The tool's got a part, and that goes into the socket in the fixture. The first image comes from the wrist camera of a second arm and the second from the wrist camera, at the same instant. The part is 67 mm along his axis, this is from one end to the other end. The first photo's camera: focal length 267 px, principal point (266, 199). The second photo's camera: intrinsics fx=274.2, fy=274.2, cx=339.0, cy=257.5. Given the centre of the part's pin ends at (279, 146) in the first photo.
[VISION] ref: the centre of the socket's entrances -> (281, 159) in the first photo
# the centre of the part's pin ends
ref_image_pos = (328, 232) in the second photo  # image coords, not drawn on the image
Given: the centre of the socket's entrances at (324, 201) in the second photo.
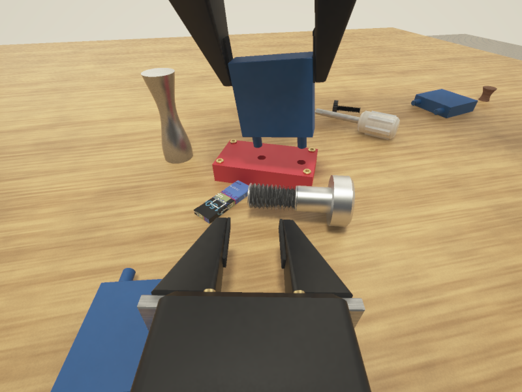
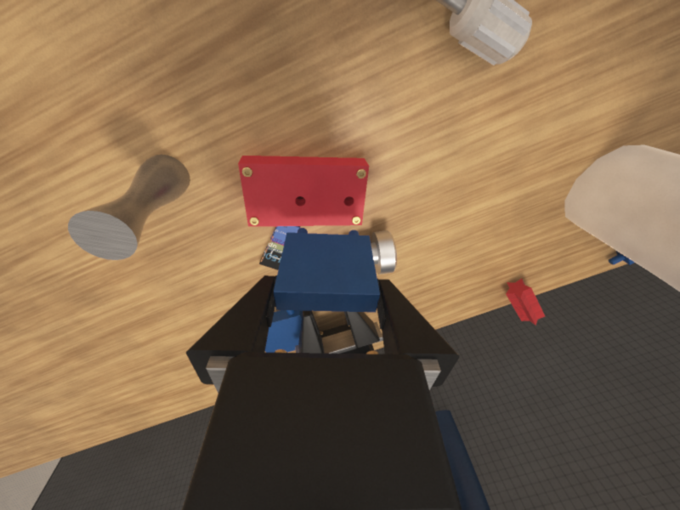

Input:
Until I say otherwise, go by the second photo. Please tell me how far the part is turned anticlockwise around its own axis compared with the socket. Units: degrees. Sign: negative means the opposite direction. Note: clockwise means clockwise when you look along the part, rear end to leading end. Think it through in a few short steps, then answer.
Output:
Across its leading end, its midline runs from (297, 231) to (358, 233)
Matched to the socket, that would run from (297, 231) to (358, 233)
So it's rolled about 0°
So: 0

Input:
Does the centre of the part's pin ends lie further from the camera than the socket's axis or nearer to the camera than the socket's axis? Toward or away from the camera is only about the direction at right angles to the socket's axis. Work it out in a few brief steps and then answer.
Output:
The second photo: leading end at (328, 232), socket at (324, 201)
The first photo: leading end at (279, 146), socket at (281, 159)
Let g be the gap along the axis, d the offset away from the second photo's camera, and s the offset to the right in the second photo
s ≈ -1.8 mm
In the second photo it looks 22.4 mm out along the axis: 0.43 g + 0.9 d + 0.01 s = 22.4
In the first photo it looks 10.9 mm out along the axis: 0.85 g - 0.52 d + 0.01 s = 10.9
Solving: g = 21.7 mm, d = 14.5 mm
So: Further

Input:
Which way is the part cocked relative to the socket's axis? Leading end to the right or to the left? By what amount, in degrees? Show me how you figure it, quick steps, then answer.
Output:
Leading end at (328, 232)
50 mm back along its center line: (327, 280)
If it were straight, that would be at (336, 277)
The difference has a component of 9.2 px to the left
At about 1.7 px/mm, that's 9.2 / 1.7 = 5.4 mm
Its rear end leans asin(5.4 / 50) = 6° that way, so its leading end points to the right
So: Right, 6°
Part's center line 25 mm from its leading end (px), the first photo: (276, 117)
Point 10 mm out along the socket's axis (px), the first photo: (281, 150)
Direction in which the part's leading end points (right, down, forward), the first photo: [0.12, 0.74, 0.66]
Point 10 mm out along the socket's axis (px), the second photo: (326, 207)
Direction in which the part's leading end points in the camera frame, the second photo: [-0.02, -0.64, 0.77]
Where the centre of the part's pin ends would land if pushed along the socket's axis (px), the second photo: (325, 218)
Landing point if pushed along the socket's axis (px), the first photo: (279, 168)

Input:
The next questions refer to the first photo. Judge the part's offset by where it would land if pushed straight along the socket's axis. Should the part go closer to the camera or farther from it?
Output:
Farther
